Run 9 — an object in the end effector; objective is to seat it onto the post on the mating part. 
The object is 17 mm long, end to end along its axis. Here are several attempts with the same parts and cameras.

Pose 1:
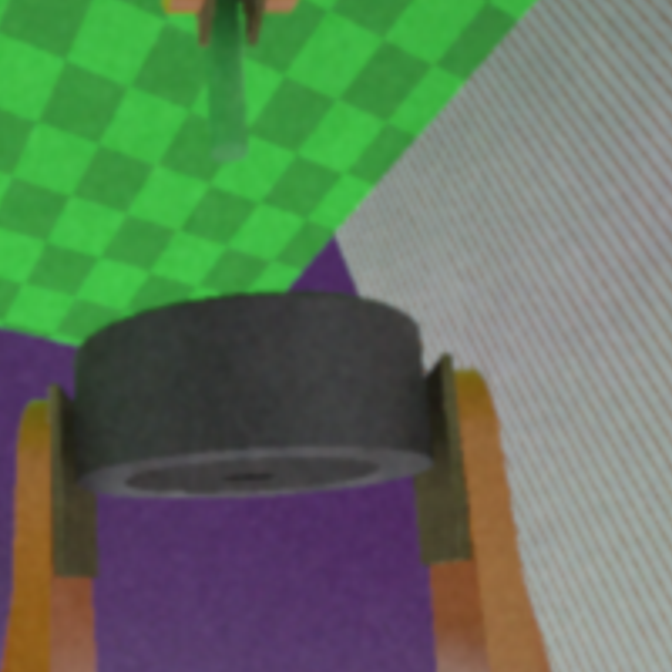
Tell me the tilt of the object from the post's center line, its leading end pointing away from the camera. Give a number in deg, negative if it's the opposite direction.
0

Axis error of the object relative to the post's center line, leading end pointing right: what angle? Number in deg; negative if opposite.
0

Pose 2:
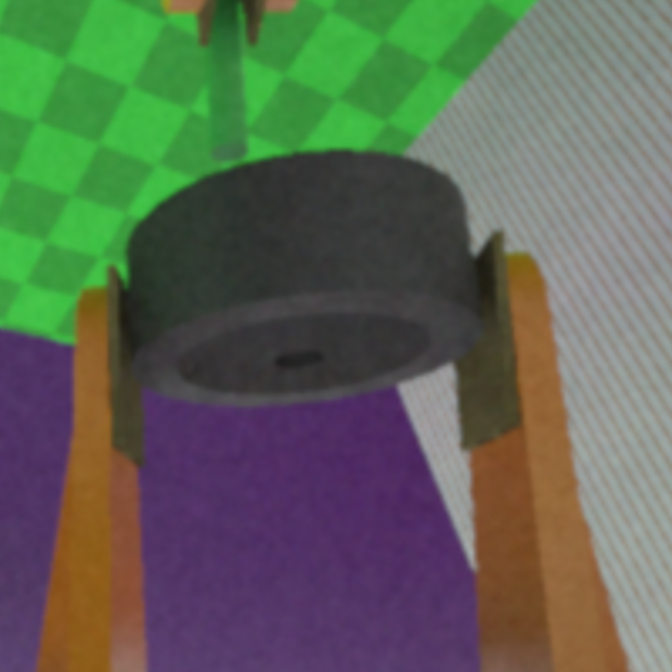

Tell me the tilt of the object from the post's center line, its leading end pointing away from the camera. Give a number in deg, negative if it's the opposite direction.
3

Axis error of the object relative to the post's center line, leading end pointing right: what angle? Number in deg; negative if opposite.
-1

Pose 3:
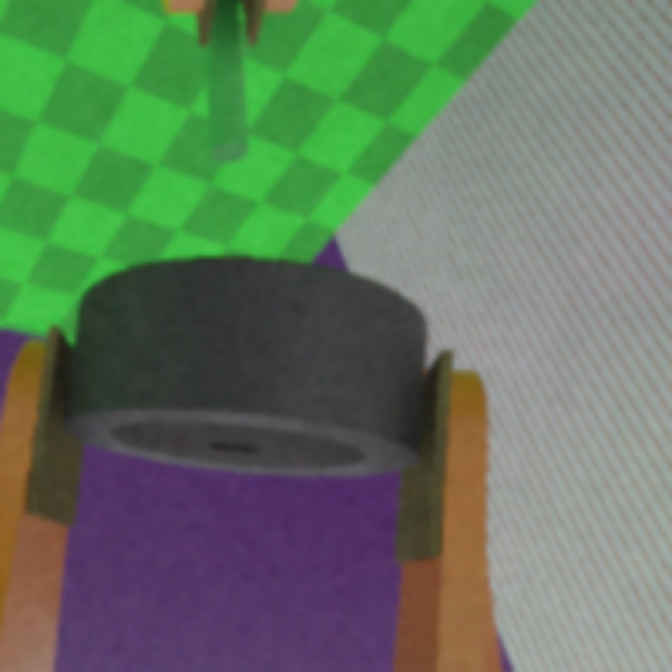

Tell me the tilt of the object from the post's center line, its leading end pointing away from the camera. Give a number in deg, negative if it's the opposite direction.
0

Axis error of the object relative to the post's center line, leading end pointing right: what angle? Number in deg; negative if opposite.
9
